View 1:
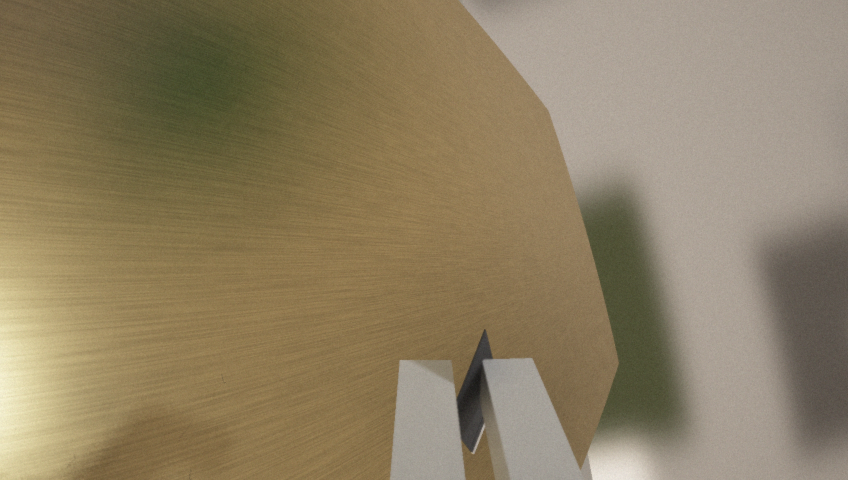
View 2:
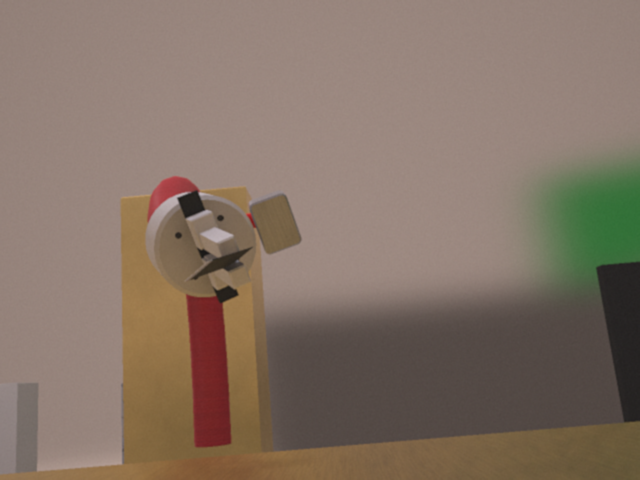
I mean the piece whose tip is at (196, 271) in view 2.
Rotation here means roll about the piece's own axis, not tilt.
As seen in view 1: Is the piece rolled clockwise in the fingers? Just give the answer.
Yes
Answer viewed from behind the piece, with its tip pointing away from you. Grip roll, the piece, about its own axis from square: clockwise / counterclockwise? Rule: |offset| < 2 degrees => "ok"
Clockwise
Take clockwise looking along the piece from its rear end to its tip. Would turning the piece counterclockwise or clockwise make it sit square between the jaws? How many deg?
23 degrees counterclockwise
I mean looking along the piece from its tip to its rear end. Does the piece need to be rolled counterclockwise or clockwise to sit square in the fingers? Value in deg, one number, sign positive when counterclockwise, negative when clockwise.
-23
